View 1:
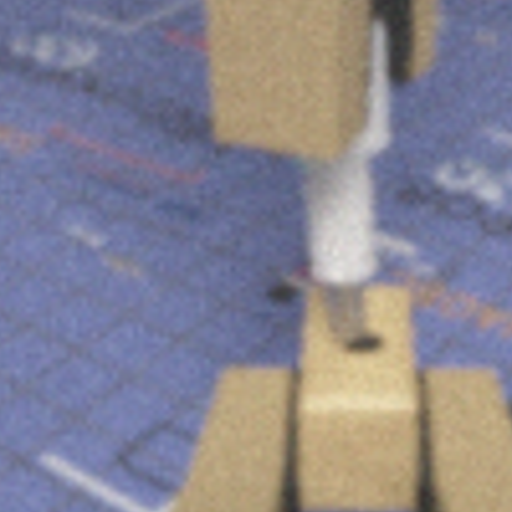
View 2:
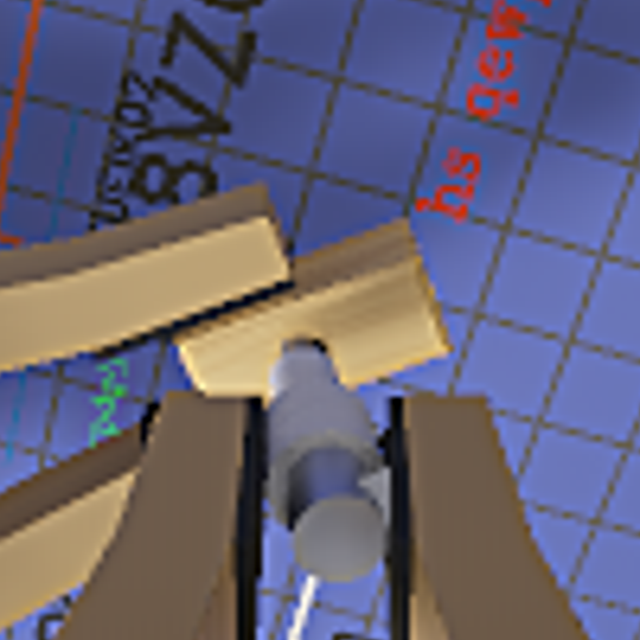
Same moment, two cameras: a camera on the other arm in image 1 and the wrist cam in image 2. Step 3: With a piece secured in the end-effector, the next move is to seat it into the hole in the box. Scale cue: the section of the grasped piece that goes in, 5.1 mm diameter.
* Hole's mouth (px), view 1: (362, 342)
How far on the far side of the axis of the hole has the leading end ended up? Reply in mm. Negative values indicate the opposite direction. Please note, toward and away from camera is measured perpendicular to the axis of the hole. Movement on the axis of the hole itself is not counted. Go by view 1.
-1
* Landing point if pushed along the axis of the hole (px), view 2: (297, 348)
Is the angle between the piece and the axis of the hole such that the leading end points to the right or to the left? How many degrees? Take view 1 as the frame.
3° right
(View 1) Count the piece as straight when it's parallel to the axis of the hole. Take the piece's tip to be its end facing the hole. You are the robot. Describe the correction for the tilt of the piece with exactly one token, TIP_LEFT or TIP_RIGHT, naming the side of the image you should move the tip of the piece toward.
TIP_LEFT
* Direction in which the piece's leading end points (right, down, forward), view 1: [0.06, 0.90, 0.43]
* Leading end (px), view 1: (348, 334)
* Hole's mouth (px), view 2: (307, 359)
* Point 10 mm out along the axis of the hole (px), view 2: (311, 392)
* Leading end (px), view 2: (298, 353)
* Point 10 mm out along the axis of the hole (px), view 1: (362, 273)
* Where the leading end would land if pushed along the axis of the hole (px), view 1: (348, 345)
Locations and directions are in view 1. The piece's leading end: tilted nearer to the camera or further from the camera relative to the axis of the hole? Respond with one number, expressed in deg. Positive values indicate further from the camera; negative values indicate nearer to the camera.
-3
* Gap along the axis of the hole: 2 mm
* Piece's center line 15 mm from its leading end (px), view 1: (340, 225)
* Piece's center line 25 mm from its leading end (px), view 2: (315, 430)
